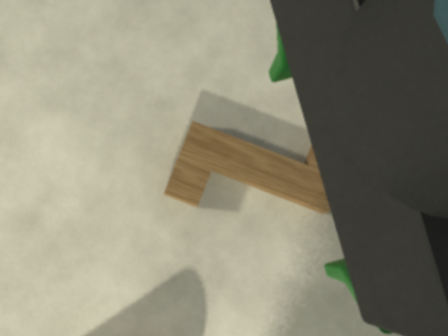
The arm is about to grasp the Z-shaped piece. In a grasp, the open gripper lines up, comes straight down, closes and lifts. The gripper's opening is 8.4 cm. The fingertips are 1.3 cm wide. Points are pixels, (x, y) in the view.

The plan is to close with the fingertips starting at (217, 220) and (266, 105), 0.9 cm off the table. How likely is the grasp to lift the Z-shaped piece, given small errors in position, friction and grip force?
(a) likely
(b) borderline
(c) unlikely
a
